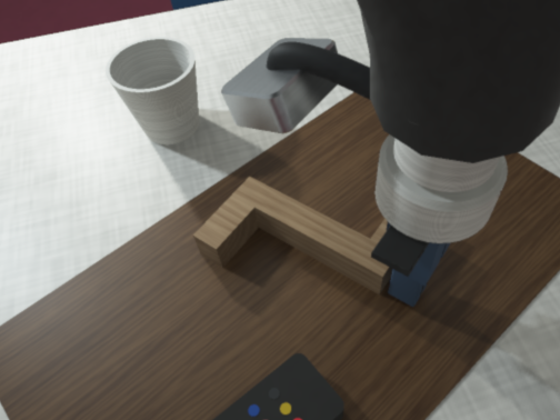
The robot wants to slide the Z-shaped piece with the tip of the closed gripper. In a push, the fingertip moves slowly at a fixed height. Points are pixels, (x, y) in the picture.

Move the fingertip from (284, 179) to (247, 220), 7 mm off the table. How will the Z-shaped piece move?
It slides, and turns counterclockwise by about 20° (seen from above).
